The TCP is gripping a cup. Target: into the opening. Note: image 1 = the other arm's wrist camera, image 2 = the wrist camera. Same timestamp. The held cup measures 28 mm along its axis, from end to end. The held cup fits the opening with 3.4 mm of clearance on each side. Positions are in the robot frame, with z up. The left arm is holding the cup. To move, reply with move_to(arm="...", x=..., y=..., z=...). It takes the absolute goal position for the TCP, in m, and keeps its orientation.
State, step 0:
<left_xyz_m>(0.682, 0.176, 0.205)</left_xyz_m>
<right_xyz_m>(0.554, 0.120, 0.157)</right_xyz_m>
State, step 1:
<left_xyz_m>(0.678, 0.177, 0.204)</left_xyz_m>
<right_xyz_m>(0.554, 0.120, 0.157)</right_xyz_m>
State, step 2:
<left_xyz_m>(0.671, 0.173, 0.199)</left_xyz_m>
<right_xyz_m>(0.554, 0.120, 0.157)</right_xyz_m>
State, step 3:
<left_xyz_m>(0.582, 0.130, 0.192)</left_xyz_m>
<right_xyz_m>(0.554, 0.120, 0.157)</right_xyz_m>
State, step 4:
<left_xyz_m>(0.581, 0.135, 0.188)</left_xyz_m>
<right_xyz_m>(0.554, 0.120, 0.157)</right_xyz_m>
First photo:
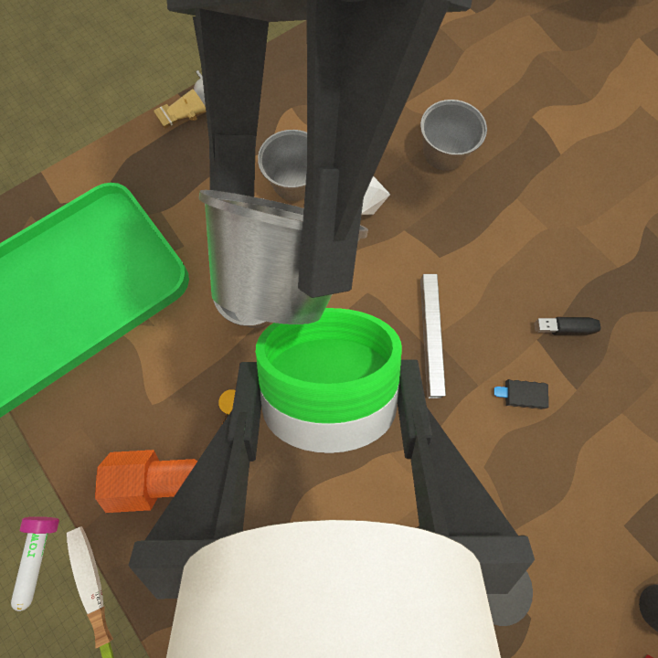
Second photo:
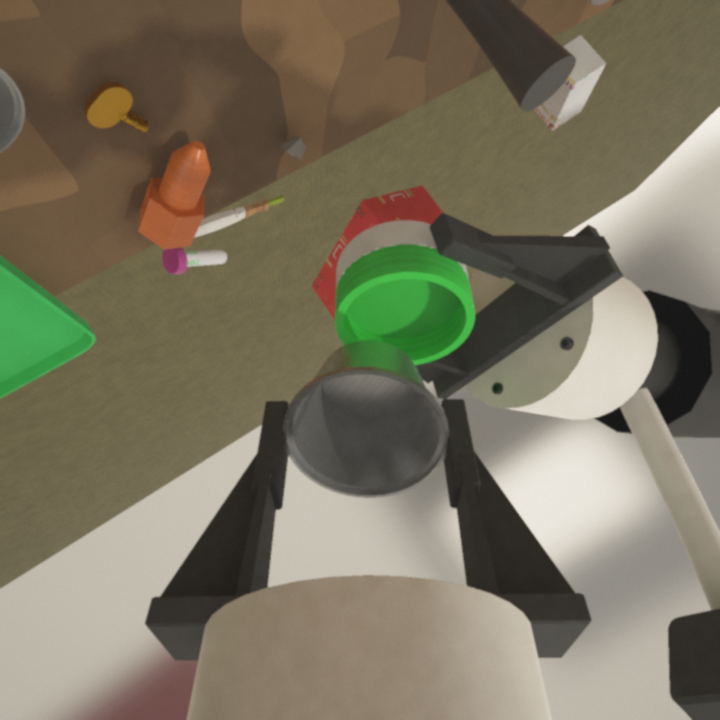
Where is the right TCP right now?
(0.554, 0.120, 0.157)
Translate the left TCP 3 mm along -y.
move_to(arm="left", x=0.581, y=0.132, z=0.188)
